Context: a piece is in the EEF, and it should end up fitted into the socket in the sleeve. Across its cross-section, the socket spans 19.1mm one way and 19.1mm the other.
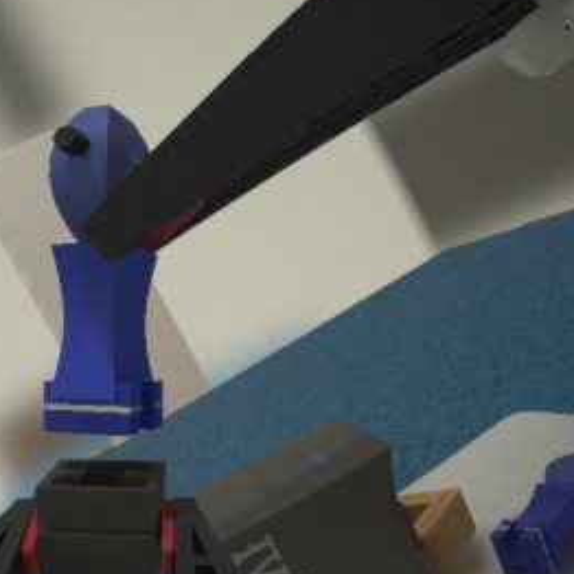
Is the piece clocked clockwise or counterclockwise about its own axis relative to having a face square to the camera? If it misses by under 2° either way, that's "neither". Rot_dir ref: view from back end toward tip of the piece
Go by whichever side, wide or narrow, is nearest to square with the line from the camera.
clockwise

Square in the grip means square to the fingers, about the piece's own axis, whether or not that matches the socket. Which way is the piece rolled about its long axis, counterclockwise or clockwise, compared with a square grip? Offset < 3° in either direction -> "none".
clockwise

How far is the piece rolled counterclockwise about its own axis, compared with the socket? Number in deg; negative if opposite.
-15

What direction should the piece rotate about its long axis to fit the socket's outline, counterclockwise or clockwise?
counterclockwise

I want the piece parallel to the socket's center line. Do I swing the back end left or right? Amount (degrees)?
left, 1°
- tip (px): (105,429)
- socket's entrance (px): (104,473)
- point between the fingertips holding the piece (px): (110,250)
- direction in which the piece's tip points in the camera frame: [-0.01, 1.00, 0.08]

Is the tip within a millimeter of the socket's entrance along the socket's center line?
no
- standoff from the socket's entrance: 0.0092 m
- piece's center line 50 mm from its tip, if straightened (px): (103,178)
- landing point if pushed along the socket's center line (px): (105,473)
